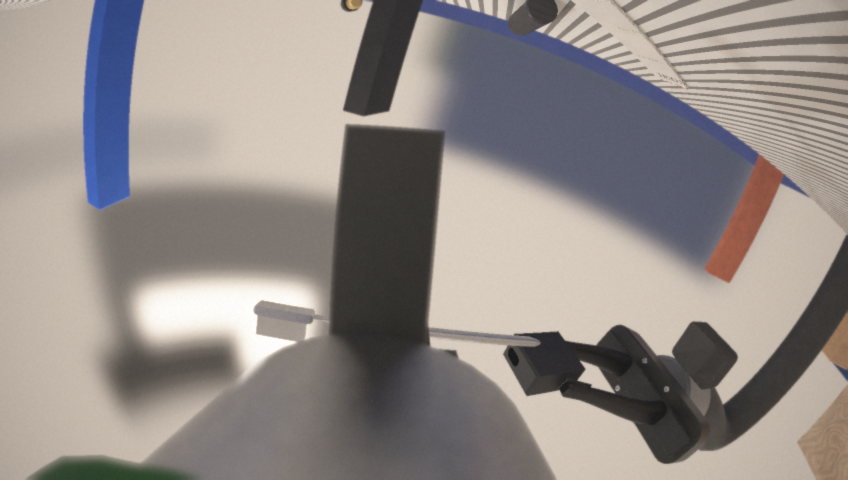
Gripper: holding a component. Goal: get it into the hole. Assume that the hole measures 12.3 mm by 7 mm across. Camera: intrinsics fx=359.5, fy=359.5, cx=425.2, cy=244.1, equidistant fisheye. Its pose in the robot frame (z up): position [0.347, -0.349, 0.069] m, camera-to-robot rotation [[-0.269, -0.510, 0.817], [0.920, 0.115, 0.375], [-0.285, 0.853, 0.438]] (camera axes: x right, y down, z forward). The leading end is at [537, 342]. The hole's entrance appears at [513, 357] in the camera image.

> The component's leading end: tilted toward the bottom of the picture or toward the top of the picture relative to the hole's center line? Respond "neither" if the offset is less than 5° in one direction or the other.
Down

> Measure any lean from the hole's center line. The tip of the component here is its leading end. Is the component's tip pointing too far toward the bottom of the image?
Yes

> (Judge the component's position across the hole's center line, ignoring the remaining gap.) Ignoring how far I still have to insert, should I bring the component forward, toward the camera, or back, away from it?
I should bring it back.

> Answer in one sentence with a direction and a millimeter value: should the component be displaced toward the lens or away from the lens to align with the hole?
It should be displaced 27 mm away from the lens.

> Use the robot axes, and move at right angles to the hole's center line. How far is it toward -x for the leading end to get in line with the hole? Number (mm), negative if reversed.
-13

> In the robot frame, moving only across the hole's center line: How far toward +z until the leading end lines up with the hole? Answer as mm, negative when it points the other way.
24

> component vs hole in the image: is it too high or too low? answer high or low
high

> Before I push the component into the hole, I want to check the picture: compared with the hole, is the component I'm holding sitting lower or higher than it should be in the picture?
higher

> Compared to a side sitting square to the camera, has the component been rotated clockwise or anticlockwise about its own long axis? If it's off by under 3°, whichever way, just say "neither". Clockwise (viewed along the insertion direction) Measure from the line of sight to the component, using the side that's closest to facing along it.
Clockwise

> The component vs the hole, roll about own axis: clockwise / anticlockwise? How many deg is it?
Anticlockwise, 27°

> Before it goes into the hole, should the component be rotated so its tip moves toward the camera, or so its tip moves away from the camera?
It should be rotated so its tip moves away from the camera.

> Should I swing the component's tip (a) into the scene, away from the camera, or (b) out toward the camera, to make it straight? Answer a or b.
a

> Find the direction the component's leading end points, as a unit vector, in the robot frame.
[-0.17, 0.99, -0.04]

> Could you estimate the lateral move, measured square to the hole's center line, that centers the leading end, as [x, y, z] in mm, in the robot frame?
[12.9, 0.8, 24.5]

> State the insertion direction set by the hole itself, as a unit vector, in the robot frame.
[0.00, 1.00, -0.03]
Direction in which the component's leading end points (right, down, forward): [0.96, 0.17, 0.22]
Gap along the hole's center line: 3 mm
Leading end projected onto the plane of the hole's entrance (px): [542, 341]
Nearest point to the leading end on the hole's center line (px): [508, 357]
